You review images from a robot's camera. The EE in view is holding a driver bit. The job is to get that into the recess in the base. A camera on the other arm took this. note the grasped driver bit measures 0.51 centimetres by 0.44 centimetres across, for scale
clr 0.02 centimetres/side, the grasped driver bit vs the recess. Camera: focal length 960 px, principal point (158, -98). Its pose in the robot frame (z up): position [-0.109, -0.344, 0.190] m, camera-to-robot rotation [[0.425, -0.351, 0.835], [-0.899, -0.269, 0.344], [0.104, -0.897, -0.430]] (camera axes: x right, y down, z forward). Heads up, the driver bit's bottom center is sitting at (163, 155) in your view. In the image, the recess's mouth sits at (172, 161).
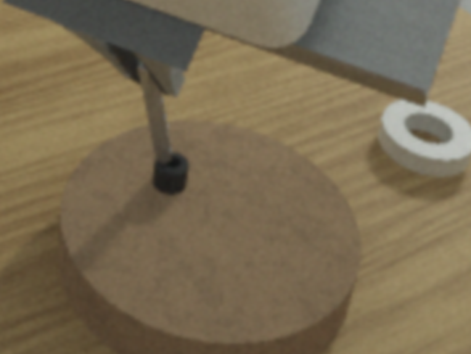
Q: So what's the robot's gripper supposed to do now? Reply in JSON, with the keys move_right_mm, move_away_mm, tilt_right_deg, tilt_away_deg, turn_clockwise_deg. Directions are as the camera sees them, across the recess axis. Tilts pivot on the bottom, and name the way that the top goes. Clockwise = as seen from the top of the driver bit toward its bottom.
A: {"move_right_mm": 2.4, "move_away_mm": -0.9, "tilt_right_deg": 8, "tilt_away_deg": 26, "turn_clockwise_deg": -1}
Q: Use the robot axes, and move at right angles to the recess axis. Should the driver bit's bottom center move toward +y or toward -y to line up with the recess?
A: -y
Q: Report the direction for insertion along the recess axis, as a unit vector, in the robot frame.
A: [0.00, 0.00, -1.00]
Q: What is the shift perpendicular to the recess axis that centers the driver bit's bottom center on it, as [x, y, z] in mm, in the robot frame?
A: [0.0, -2.5, 0.0]
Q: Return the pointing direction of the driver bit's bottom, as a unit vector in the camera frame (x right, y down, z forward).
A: [0.08, 0.63, 0.77]
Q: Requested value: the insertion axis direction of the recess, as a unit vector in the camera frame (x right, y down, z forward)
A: [-0.10, 0.90, 0.43]
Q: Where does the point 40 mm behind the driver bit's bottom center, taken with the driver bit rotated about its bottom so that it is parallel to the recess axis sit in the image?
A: (181, 27)
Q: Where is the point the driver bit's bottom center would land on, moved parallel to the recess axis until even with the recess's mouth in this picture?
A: (163, 158)
